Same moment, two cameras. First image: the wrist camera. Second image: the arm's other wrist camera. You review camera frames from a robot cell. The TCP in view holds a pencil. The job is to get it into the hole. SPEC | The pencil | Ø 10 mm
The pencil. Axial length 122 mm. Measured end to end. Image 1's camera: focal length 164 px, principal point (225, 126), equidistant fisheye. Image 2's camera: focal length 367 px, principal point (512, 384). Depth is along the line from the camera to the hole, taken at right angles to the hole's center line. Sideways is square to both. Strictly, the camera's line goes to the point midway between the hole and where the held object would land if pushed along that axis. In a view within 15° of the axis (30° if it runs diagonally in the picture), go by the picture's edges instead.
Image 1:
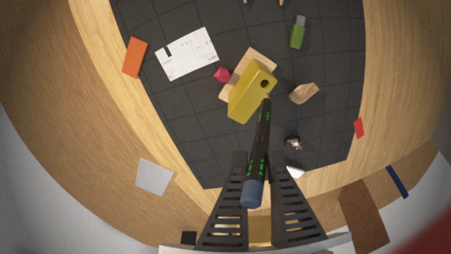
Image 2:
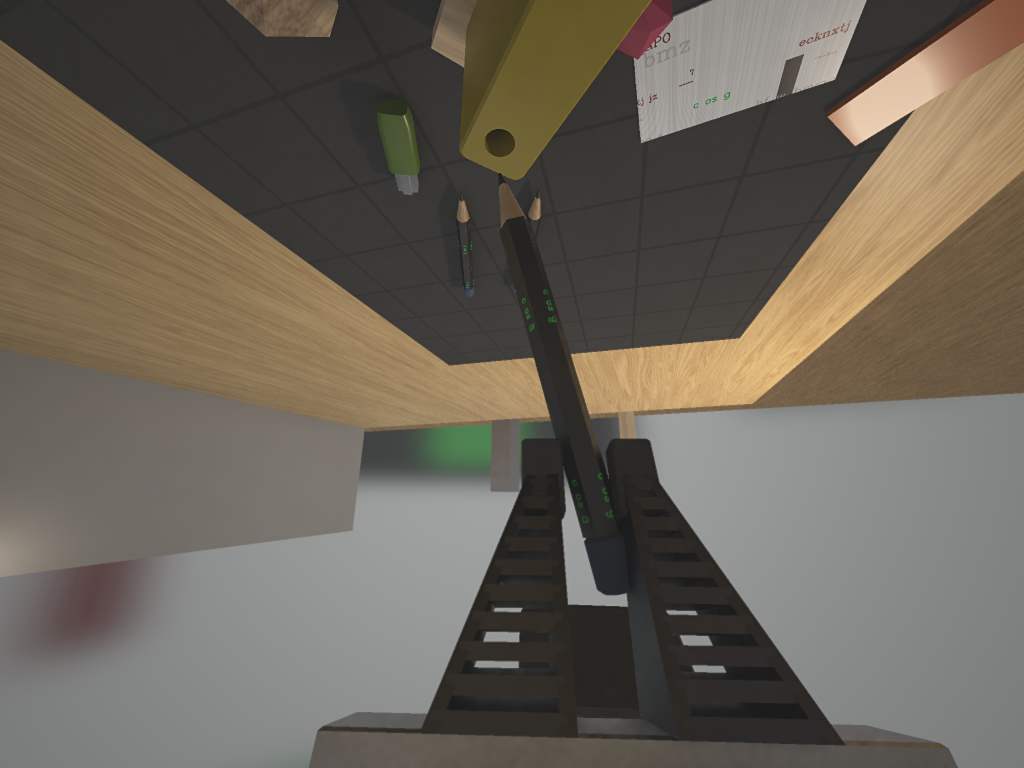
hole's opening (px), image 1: (264, 84)
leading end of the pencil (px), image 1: (267, 93)
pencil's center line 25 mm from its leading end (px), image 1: (266, 104)
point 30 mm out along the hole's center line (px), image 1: (270, 95)
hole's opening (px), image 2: (499, 143)
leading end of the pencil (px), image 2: (499, 174)
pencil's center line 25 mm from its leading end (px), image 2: (518, 238)
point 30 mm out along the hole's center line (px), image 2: (498, 216)
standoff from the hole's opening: 17.0 mm
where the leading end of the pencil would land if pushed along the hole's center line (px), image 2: (500, 133)
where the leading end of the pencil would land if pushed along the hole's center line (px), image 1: (264, 87)
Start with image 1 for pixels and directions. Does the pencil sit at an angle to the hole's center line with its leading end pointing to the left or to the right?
right
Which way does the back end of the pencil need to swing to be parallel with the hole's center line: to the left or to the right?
right
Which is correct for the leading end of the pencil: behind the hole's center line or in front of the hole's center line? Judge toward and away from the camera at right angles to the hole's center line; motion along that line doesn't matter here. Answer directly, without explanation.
behind
